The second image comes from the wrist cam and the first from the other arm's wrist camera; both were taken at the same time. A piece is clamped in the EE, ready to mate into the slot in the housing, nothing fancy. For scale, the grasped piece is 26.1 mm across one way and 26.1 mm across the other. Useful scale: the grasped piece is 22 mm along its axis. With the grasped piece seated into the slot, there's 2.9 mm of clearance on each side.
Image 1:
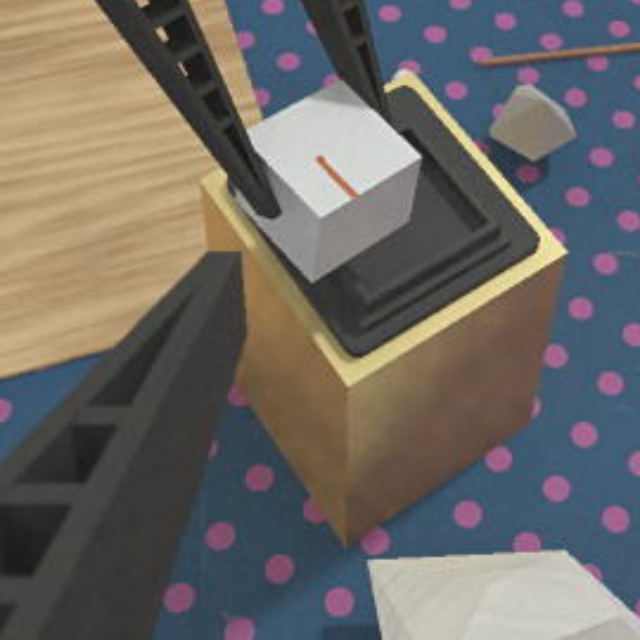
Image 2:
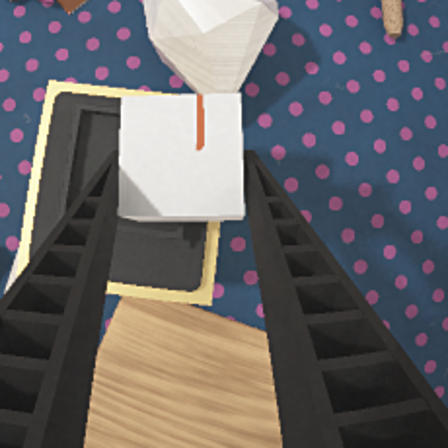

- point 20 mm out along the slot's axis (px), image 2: [117, 157]
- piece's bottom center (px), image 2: [189, 169]
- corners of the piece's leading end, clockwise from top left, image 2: [140, 121], [239, 118], [242, 220], [138, 220]
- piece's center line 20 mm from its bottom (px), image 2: [181, 155]
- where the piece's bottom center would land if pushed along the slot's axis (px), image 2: [189, 176]
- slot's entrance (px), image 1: [390, 206]
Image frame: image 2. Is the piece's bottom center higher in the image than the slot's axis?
no
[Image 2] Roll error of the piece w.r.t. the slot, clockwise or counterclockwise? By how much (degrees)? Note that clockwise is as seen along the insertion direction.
counterclockwise, 6°
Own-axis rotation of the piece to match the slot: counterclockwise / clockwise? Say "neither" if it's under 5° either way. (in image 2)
clockwise
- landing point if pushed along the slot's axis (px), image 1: [323, 243]
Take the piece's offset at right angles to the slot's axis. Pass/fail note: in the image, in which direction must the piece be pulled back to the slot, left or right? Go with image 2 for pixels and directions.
Left
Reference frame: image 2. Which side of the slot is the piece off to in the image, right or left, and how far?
Right, 17.5 mm
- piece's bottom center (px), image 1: [322, 210]
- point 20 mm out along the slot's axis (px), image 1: [393, 154]
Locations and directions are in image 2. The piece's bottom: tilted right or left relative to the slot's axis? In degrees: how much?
right, 6°
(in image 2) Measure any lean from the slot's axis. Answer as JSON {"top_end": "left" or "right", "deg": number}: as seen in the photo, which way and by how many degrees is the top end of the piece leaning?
{"top_end": "left", "deg": 6}
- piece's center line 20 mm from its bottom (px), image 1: [330, 151]
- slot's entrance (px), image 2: [126, 169]
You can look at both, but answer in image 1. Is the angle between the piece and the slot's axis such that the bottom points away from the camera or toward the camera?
toward
